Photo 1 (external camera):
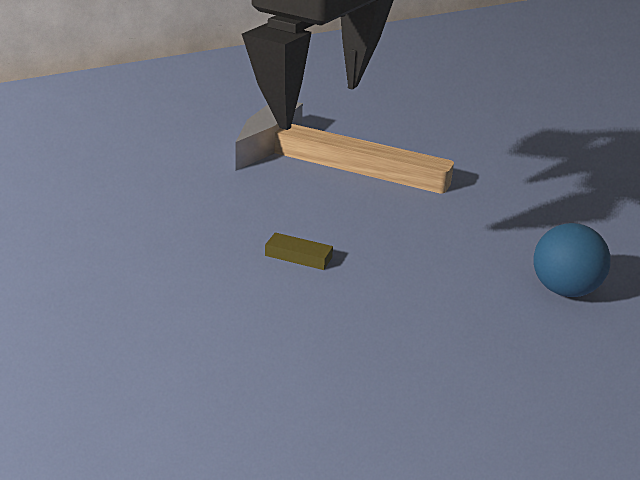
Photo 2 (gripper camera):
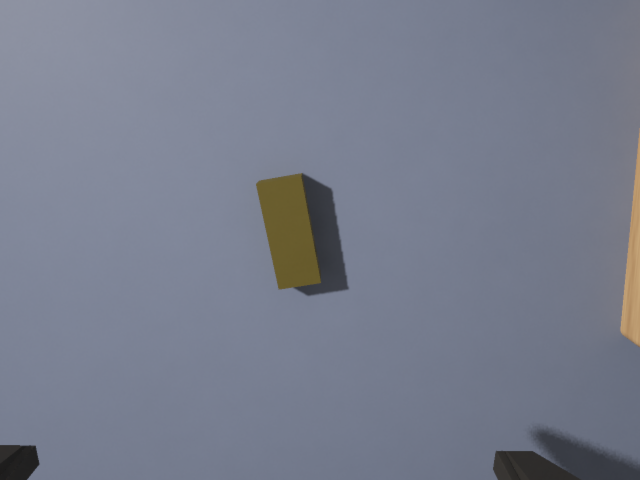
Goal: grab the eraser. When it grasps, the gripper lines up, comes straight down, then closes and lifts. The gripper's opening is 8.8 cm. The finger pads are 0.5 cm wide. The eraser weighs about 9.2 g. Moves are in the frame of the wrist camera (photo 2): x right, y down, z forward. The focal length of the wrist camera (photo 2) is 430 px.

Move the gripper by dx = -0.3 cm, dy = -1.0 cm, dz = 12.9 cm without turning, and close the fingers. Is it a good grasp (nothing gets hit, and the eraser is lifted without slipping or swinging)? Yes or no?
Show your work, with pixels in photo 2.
Open fingertips: (204, 302) and (382, 304)
Their height above the table: 0.5 cm
Way in: clear.
Between the pads: nothing. They close 0.8 cm to the side of it.
Answer: No
